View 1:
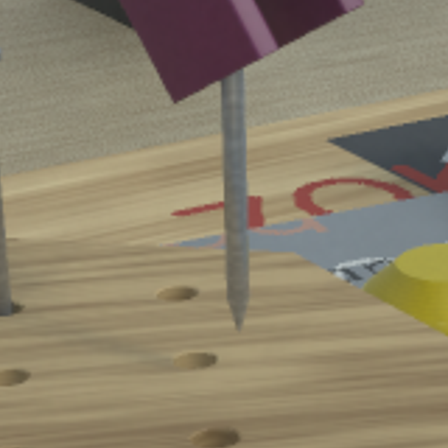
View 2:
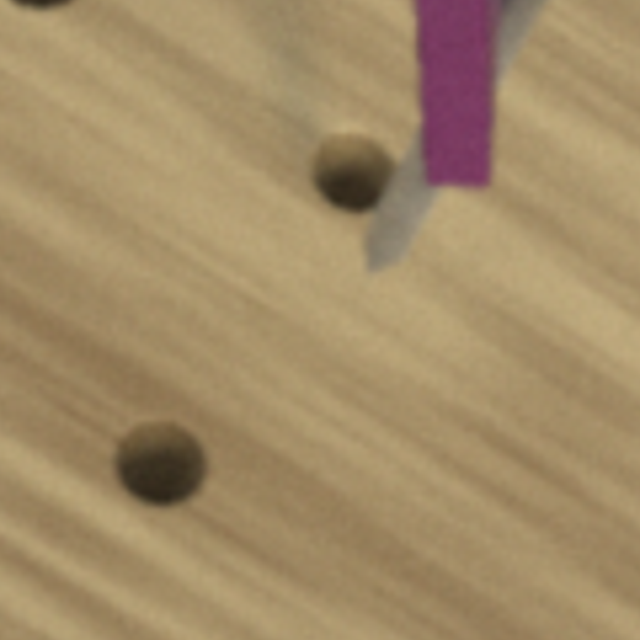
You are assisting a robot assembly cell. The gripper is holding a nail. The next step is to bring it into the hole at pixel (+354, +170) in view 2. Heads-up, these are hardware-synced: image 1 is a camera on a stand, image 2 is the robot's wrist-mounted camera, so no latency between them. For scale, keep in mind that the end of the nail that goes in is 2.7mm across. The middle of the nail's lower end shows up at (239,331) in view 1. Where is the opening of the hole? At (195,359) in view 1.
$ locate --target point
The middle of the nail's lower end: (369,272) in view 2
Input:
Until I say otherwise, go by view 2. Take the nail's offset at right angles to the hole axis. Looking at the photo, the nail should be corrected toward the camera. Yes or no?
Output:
No
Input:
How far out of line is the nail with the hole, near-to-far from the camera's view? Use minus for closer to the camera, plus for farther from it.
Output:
-9 mm
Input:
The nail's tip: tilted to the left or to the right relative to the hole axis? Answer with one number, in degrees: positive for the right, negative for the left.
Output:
-3.2
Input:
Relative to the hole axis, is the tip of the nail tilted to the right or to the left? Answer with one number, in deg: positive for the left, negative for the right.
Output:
3.2
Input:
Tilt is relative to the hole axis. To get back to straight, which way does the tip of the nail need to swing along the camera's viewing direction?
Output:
Away from the camera
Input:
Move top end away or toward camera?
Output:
toward
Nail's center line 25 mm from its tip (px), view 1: (233,118)
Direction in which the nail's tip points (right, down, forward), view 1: [0.02, 0.96, 0.28]
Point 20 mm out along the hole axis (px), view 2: (406,20)
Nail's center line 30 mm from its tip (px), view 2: (513,4)
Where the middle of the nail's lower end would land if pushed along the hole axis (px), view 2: (354,311)
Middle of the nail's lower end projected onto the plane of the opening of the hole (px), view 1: (241,381)
